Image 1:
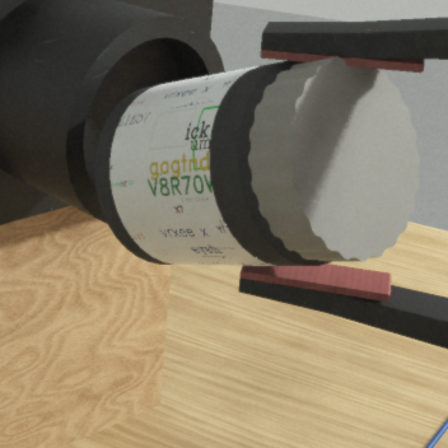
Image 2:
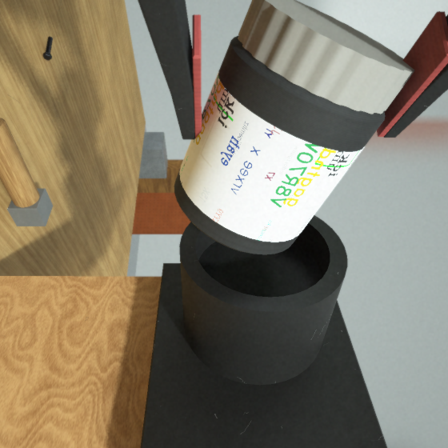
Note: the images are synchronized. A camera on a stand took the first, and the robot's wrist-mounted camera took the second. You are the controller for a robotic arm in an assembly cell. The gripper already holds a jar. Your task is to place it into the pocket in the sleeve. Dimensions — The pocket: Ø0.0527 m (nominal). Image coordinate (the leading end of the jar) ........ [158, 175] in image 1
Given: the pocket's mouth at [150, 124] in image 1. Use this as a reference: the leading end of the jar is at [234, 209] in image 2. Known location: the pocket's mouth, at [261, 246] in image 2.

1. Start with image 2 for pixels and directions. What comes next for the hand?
Swing the jar's rear end 21° to the left, pivoting on its leading end. Move the jar 12 mm to the right and 6 mm toward the viewer. Then push it straight in.
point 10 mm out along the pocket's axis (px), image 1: [174, 133]
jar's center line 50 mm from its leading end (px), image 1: [296, 163]
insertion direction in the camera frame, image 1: [-0.58, -0.29, 0.76]
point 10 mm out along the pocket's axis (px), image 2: [264, 226]
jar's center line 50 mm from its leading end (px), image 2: [301, 89]
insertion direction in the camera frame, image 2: [0.01, 0.77, 0.64]
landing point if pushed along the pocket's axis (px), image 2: [233, 233]
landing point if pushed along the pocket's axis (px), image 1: [129, 162]

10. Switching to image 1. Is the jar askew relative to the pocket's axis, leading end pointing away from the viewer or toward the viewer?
away

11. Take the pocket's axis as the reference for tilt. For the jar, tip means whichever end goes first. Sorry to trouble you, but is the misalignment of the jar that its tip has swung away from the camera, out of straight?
Yes
